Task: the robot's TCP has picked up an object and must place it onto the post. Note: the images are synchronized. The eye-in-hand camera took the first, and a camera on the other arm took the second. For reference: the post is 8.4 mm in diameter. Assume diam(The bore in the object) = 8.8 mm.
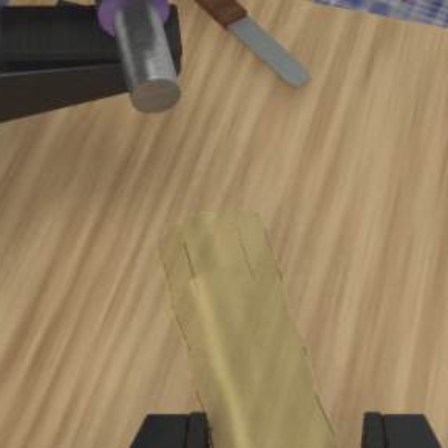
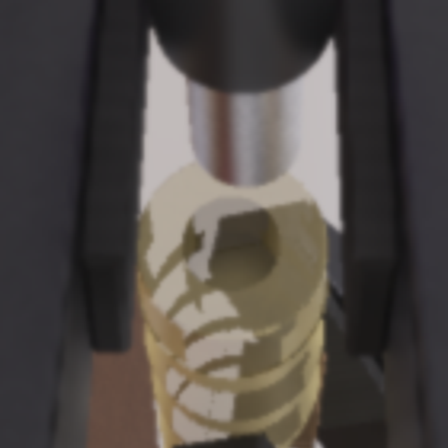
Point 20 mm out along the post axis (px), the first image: [182, 197]

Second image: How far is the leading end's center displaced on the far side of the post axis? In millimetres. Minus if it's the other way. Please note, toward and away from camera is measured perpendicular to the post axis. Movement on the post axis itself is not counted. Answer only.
3.1

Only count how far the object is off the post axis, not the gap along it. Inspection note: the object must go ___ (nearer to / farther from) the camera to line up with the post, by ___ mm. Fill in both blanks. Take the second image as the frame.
Nearer to, 3.1 mm
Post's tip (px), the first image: [156, 96]
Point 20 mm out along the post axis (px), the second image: [248, 243]
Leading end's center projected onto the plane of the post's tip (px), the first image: [174, 100]
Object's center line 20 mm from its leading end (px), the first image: [245, 353]
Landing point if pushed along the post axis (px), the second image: [225, 99]
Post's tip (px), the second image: [246, 135]
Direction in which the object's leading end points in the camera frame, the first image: [-0.28, -0.90, 0.33]
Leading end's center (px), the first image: [211, 238]
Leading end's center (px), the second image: [231, 242]

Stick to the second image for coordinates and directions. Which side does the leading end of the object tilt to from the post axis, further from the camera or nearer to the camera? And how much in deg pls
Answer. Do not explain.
Nearer, 1°

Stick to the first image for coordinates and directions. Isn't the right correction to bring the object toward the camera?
Yes
